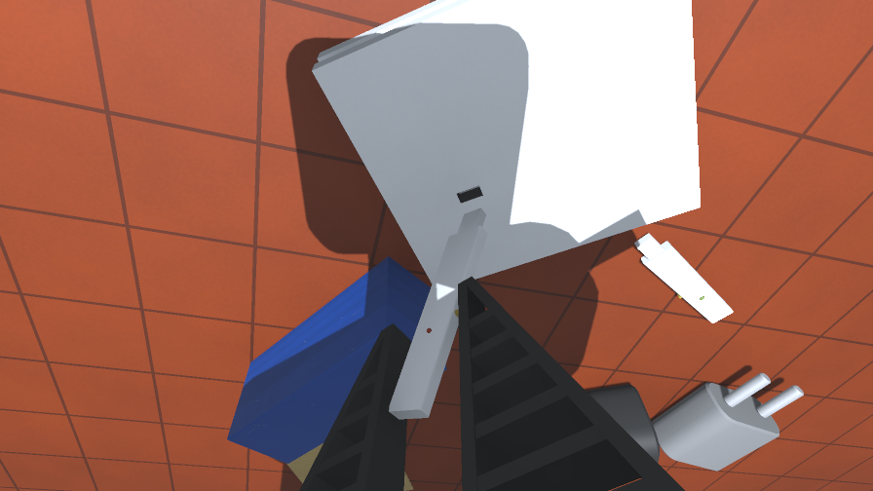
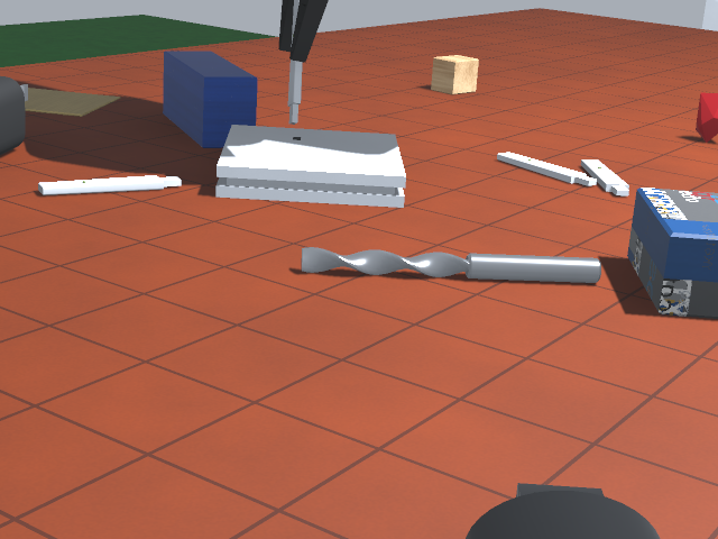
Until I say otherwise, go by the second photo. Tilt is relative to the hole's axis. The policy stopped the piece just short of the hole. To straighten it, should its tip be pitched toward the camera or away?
Its tip should be pitched away from the camera.
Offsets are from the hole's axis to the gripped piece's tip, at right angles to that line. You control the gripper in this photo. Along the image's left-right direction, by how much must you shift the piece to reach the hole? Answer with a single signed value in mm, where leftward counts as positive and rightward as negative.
-2 mm
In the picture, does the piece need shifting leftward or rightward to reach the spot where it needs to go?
It needs shifting rightward.
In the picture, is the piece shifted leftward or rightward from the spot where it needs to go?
It's shifted leftward.
